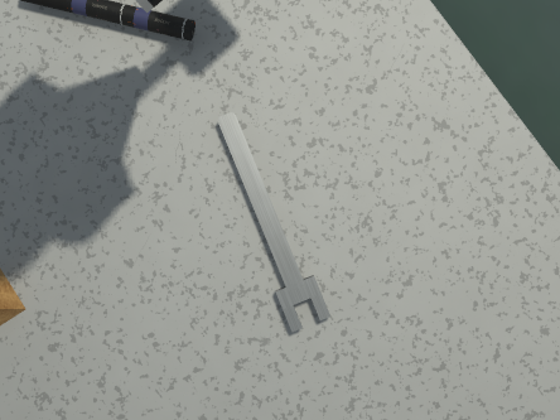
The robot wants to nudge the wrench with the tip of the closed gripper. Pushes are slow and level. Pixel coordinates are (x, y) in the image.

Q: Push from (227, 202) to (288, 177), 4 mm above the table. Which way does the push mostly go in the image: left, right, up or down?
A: right

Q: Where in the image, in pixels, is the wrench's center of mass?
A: (272, 228)

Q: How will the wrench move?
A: It slides, and turns clockwise by about 30° (seen from above).
